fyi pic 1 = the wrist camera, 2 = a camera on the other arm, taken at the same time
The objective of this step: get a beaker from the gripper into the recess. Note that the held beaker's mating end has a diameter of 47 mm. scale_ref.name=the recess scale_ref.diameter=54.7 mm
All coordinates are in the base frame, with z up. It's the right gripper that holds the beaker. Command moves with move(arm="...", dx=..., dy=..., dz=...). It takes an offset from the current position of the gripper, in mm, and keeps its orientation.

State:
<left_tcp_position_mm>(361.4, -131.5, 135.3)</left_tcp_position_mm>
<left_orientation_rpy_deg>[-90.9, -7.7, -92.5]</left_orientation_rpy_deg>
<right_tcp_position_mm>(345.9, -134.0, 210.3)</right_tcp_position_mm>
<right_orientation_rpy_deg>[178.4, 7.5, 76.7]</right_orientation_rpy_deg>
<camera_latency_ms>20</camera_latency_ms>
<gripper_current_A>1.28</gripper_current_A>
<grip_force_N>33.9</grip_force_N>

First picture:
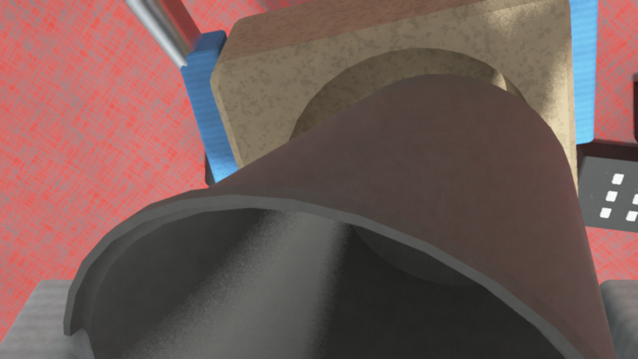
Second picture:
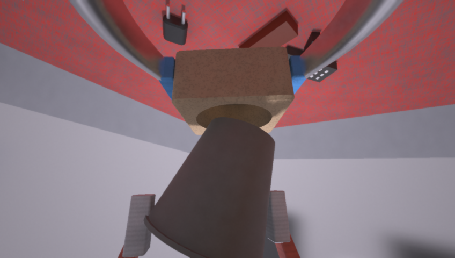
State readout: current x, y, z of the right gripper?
(345.9, -134.0, 210.3)
